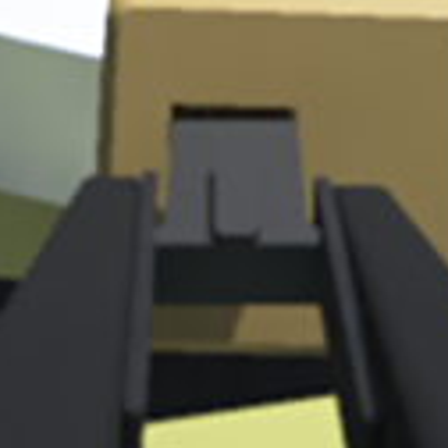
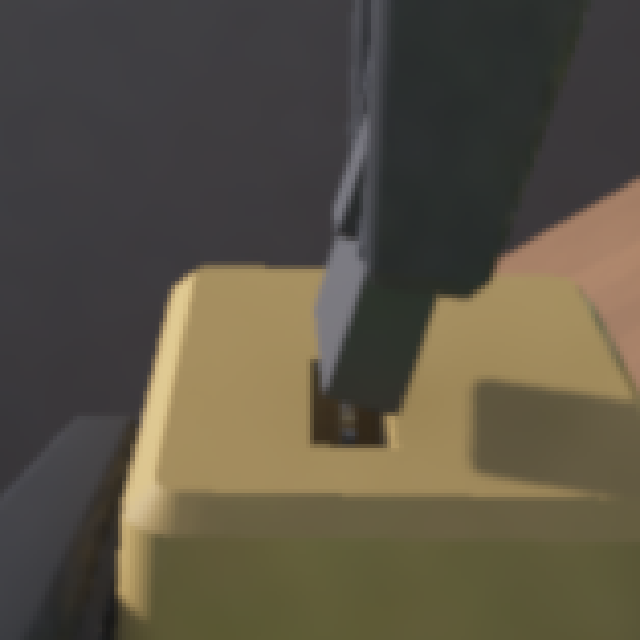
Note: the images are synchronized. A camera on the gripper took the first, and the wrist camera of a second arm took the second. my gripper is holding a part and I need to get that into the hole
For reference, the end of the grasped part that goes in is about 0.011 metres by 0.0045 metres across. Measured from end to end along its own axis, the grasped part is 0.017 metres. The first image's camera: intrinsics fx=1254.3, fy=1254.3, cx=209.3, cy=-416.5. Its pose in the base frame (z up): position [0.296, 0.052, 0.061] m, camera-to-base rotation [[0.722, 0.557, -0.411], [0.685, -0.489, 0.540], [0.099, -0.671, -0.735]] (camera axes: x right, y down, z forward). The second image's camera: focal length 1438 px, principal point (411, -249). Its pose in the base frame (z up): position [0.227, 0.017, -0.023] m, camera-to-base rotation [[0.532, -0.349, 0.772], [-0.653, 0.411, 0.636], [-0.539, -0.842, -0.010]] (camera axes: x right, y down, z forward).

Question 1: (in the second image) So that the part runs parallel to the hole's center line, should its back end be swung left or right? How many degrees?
left, 15°
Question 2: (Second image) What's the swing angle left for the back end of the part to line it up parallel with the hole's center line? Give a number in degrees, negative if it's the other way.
15
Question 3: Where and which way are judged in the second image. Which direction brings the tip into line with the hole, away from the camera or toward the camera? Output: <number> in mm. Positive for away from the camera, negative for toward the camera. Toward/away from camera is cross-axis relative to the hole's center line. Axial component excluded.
-0.1
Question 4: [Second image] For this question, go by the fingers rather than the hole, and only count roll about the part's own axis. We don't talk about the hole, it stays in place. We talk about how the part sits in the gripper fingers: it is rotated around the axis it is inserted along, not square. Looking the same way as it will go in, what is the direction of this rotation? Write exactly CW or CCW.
CCW
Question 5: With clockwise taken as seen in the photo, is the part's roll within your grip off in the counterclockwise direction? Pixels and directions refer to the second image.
Yes
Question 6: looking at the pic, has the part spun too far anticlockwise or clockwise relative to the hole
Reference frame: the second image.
anticlockwise
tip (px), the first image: (234, 142)
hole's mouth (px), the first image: (232, 133)
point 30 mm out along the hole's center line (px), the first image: (258, 279)
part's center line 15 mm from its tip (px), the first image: (236, 256)
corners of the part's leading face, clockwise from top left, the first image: (171, 118), (297, 118), (297, 166), (172, 166)
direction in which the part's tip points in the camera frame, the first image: [0.01, -0.14, 0.99]
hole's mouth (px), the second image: (350, 400)
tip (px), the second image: (352, 363)
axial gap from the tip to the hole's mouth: 2.2 mm
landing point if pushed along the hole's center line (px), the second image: (350, 400)
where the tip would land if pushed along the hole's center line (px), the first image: (233, 134)
